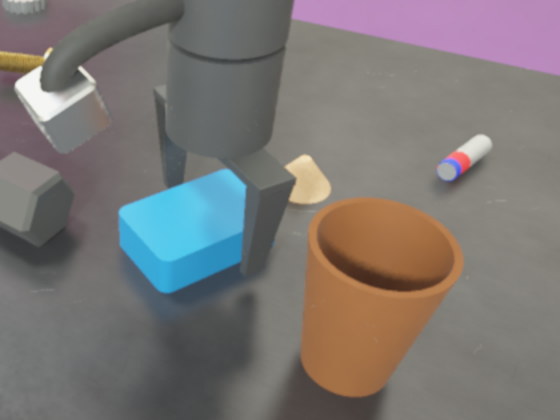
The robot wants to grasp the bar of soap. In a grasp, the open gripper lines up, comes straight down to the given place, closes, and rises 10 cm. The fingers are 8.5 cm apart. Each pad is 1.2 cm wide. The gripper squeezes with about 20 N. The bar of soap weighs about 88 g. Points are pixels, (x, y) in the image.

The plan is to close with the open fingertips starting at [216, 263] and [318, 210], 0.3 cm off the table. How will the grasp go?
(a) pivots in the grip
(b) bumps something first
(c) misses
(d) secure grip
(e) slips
b
